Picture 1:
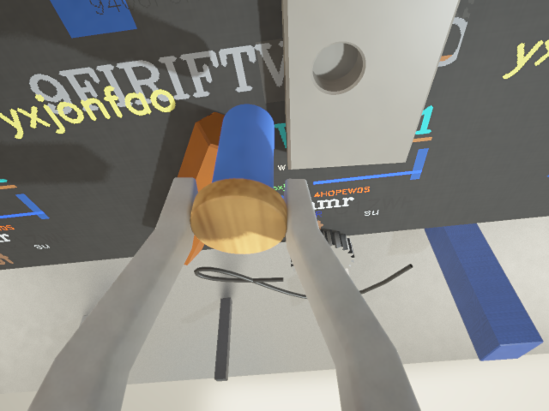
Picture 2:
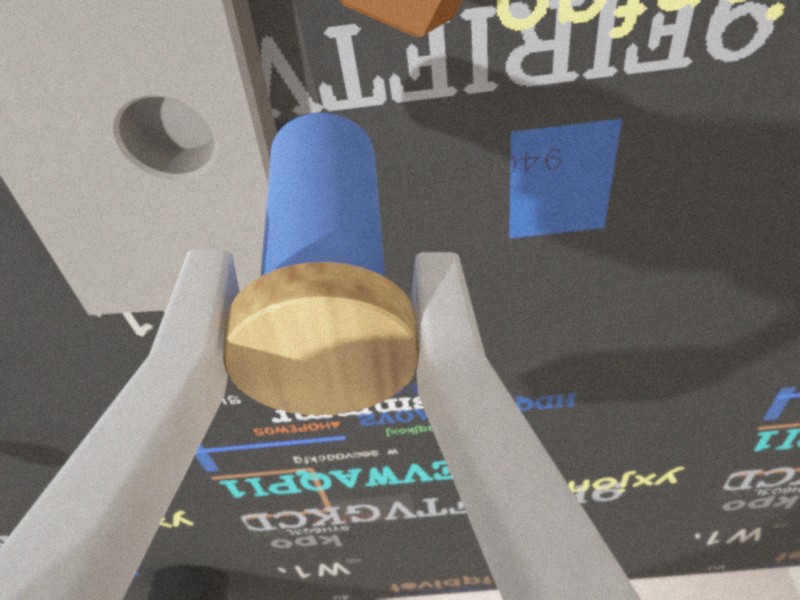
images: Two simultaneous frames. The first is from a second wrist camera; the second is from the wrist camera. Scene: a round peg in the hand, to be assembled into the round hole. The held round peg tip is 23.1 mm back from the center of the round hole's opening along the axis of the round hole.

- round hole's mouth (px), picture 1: (338, 69)
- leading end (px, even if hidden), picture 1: (248, 123)
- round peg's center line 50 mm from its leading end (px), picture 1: (240, 213)
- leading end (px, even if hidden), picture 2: (323, 152)
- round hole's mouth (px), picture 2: (166, 140)
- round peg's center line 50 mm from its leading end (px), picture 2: (323, 333)
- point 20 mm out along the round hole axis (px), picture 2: (149, 191)
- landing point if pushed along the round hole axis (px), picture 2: (326, 93)
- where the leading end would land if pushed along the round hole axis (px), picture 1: (249, 95)
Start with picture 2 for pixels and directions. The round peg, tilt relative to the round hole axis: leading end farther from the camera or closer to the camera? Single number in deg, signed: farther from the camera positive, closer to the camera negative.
+1.1
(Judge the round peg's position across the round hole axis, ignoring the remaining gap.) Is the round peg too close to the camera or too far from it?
Too close
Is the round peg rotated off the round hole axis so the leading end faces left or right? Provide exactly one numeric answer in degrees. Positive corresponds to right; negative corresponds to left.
-1.9
